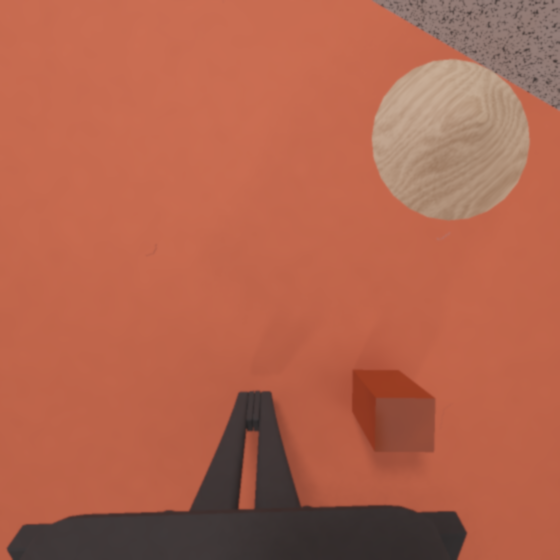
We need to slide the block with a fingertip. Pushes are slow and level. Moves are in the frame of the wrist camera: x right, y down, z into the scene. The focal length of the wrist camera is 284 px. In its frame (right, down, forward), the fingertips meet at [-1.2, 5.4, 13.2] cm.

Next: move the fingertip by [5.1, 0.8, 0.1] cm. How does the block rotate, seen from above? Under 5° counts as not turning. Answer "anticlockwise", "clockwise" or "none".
anticlockwise

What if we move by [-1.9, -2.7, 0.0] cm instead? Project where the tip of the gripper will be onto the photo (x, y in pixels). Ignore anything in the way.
[213, 338]

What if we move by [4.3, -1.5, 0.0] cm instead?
[347, 363]

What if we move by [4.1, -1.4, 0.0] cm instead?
[343, 366]
